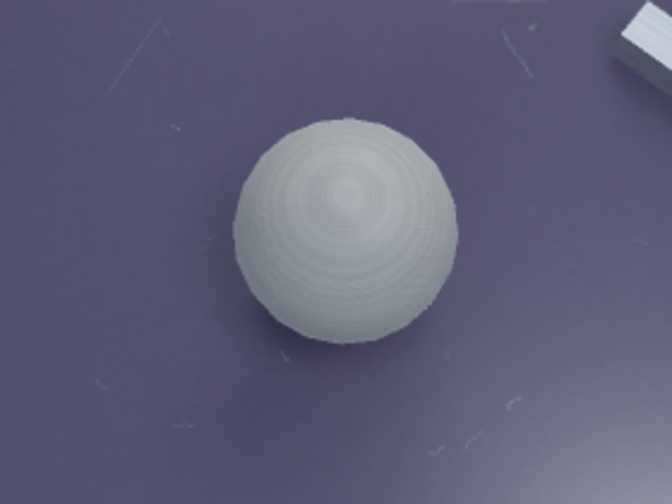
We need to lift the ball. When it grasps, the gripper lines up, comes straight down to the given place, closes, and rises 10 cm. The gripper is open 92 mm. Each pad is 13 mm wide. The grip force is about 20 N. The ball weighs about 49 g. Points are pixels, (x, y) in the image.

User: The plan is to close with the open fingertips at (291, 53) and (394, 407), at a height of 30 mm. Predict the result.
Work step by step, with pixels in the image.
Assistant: Way in: clear.
The fingers overlap it by 24 mm from their tips.
Width at the pads: 52 mm
Once gripped, the pads press on it about 10° from head-on.
Weight: about 49 g
Center of mass: (345, 232), 2 mm horizontally from the middle of where it's gripped
The pads can hold that.
Answer: It's held firmly, and lifts cleanly.
